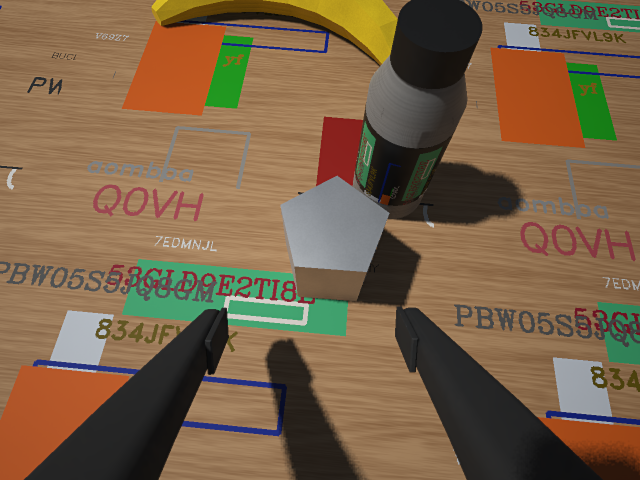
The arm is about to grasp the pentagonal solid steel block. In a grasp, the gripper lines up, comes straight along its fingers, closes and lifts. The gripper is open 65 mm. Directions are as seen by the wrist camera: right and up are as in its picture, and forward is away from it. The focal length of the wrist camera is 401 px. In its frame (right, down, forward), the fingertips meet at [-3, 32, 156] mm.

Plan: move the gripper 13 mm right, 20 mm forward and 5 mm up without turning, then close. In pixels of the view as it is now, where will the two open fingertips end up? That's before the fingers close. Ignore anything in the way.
[268, 302] and [416, 301]

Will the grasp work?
No
